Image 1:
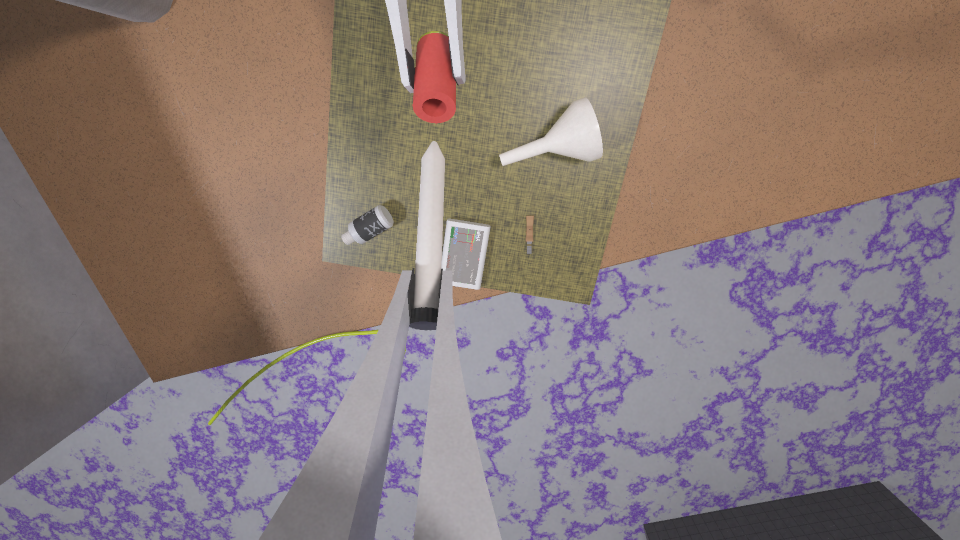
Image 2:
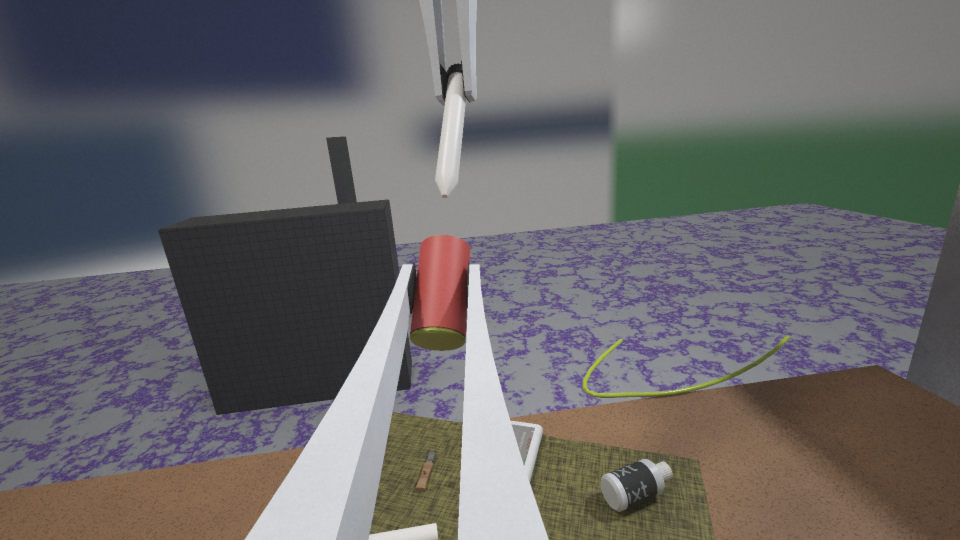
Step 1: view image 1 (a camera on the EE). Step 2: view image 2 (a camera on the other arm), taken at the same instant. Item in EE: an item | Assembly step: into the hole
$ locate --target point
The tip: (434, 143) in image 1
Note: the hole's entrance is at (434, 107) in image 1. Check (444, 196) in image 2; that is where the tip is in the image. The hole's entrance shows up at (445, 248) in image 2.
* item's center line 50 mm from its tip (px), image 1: (429, 247)
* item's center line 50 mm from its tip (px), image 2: (453, 115)
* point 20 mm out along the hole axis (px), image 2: (448, 208)
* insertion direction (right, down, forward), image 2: [-0.03, 0.87, -0.49]
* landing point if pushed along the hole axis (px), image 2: (440, 243)
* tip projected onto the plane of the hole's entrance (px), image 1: (435, 101)
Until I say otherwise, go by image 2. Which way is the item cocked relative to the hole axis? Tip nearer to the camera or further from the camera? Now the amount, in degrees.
nearer, 1°
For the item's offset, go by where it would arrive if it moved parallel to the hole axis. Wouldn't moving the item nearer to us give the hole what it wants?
No
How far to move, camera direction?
3.4 mm away from the camera.
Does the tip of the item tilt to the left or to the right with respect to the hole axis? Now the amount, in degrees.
left, 1°
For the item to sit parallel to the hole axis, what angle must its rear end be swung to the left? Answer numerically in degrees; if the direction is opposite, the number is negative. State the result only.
1
